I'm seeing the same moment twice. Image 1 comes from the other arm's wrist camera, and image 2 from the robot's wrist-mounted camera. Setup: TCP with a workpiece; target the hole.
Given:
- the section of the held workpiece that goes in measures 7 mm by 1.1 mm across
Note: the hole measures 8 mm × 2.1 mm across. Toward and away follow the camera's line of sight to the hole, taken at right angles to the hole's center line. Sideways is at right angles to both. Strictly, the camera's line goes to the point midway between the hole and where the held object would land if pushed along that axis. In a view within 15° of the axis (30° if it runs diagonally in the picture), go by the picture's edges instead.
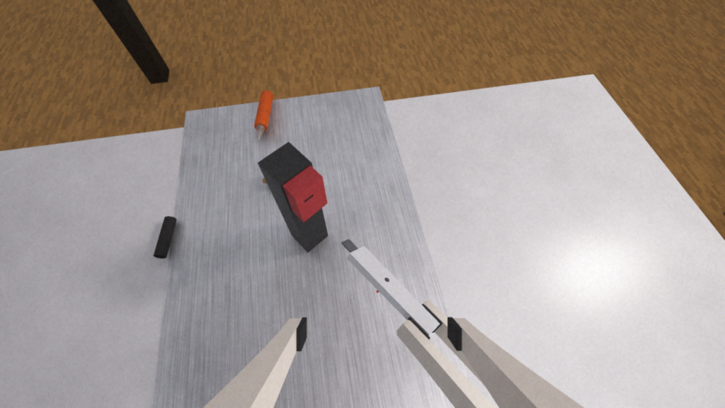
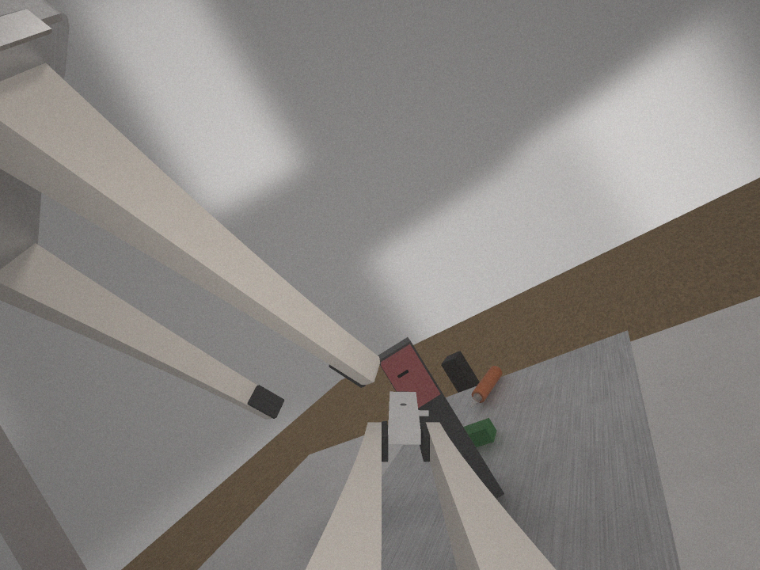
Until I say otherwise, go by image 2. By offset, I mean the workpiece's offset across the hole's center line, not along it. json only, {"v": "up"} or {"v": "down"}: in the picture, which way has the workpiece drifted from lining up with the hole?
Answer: {"v": "down"}
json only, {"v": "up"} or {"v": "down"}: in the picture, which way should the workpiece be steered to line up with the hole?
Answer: {"v": "up"}
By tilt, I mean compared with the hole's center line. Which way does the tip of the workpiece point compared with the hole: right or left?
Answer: Right
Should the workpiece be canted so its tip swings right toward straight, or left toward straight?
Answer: Left
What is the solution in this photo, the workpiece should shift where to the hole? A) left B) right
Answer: B
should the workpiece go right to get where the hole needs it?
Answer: yes
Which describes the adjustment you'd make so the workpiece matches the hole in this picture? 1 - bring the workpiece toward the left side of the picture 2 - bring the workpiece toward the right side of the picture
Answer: 2
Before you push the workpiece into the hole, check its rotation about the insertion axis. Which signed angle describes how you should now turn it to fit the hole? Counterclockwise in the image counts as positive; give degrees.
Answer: +32°
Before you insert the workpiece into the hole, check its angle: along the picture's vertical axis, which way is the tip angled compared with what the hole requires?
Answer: Down
